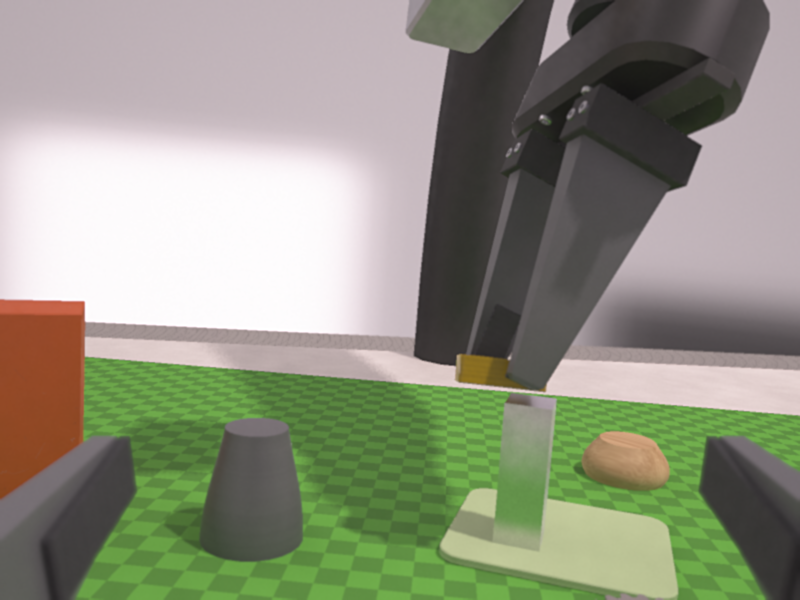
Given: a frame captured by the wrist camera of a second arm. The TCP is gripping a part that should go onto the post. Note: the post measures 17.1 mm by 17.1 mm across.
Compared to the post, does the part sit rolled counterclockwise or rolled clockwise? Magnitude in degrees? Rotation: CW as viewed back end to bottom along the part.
Counterclockwise, 14.3°
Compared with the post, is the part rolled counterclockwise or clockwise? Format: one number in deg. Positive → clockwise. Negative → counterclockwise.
-14.3
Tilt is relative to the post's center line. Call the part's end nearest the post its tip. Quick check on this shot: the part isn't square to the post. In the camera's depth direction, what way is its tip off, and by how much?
Toward the camera, 11.9°
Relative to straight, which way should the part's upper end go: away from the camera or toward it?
Its upper end should go toward the camera.
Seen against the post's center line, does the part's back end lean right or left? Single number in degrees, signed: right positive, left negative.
+0.5
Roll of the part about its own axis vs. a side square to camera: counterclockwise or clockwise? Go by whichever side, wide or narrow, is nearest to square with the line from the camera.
Counterclockwise
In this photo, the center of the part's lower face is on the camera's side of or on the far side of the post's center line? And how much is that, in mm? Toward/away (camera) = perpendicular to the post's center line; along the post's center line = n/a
Camera's side, 4 mm
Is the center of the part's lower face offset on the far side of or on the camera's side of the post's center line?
Camera's side
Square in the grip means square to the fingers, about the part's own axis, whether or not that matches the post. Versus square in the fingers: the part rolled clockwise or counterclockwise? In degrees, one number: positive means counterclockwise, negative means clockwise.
-16.9
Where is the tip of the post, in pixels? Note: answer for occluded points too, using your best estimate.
[531, 400]
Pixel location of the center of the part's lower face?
[497, 386]
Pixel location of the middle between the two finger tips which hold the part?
[498, 381]
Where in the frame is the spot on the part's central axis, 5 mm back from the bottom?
[499, 372]
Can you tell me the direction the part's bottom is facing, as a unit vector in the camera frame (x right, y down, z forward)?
[-0.11, 0.99, -0.09]
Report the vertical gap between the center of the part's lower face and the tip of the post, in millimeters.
5 mm
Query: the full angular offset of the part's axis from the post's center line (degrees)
12.0°
